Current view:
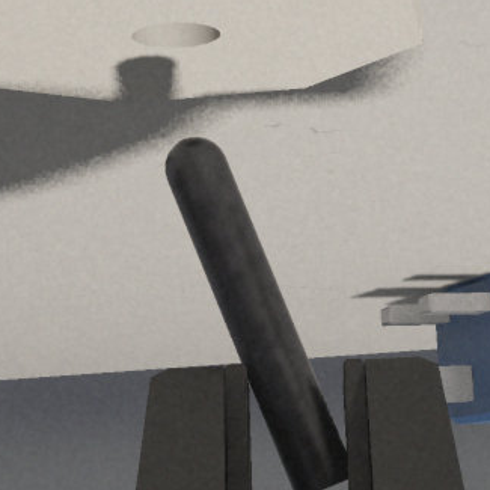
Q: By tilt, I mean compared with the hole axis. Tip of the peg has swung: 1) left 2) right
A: 1
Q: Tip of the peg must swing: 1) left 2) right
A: 2
